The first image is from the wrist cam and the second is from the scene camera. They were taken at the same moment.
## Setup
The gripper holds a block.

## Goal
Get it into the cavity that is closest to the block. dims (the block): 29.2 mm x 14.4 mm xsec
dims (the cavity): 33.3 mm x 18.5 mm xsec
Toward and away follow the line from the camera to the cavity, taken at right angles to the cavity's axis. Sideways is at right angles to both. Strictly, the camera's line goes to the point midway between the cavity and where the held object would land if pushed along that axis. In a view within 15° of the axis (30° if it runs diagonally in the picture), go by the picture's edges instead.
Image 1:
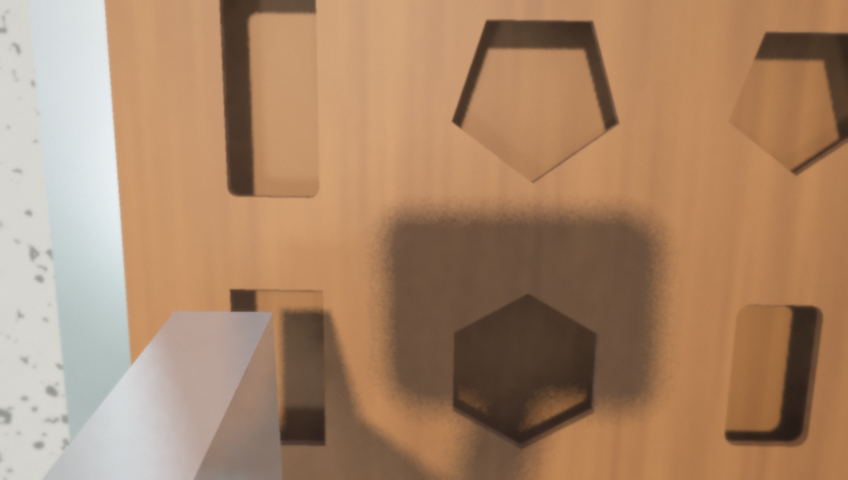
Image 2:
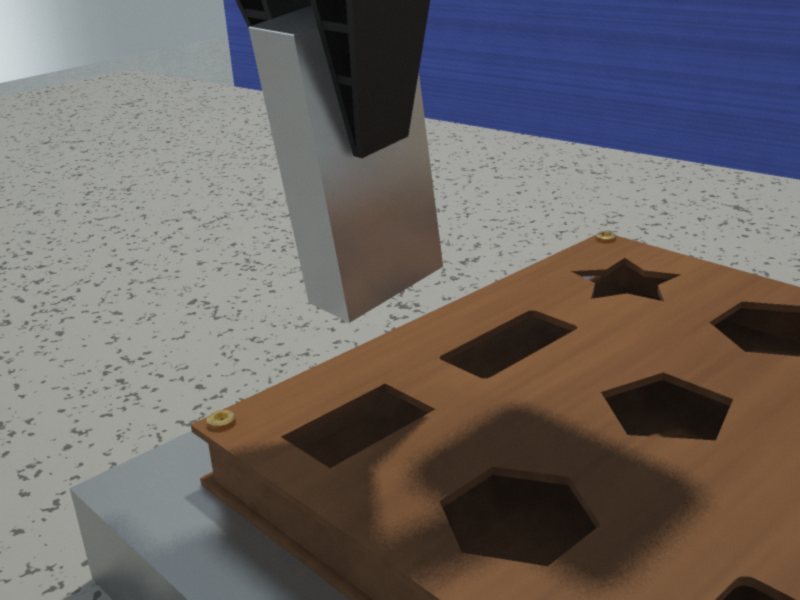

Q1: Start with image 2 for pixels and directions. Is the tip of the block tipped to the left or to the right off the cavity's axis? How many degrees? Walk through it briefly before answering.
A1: Tip at (377, 285)
30 mm back along its center line: (356, 164)
If it were straight, that would be at (368, 158)
The difference has a component of 12.5 px to the left
At about 4.65 px/mm, that's 12.5 / 4.65 = 2.7 mm
Its back end leans asin(2.7 / 30) = 5° that way, so its tip points to the right
Answer: right, 5°
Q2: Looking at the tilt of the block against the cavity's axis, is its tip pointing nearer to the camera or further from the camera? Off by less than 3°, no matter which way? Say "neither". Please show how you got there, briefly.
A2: If it were straight, the block would be seen about 66° from end-on
It's seen about 60° from end-on
Its back end leans 66 - 60 = 6° nearer to the camera, so its tip points further from the camera
Answer: further
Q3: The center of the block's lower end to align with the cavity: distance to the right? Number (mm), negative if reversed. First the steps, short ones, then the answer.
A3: Tip at (377, 285), cavity at (359, 422)
Gap along the axis ≈ 33.5 mm
Pushed straight in, it lands at (385, 408)
Its miss has a component of 27.0 px to the right
Scale that way ≈ 4.12 px/mm
Offset = 27.0 / 4.12 = 6.6 mm
Answer: -6.6
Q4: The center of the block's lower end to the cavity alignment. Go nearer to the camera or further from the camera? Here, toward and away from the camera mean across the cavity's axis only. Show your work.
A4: Image 2: tip at (377, 285), cavity at (359, 422)
Image 1: tip at (231, 397), cavity at (278, 369)
Let g be the gap along the axis, d the offset away from image 2's camera, and s the offset to the right in image 2
s ≈ 6.6 mm
In image 2 it looks 31.0 mm out along the axis: 0.84 g + 0.54 d - 0.01 s = 31.0
In image 1 it looks -4.2 mm across the axis (right is positive): -0.99 d + 0.17 s = -4.2
Solving: g = 33.5 mm, d = 5.4 mm
Answer: nearer
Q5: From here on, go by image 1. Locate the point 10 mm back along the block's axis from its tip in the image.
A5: (213, 435)
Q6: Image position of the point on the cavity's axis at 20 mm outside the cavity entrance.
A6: (254, 411)
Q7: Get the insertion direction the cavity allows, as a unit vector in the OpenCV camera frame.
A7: [0.01, -0.20, 0.98]
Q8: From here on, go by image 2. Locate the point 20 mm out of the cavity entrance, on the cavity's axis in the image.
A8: (353, 349)
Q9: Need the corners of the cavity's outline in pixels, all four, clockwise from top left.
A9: (280, 436), (385, 383), (435, 409), (330, 468)
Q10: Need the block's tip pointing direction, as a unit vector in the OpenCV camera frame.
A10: [0.13, 0.85, 0.52]
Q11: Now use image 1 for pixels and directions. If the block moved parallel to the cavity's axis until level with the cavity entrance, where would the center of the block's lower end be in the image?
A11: (277, 329)
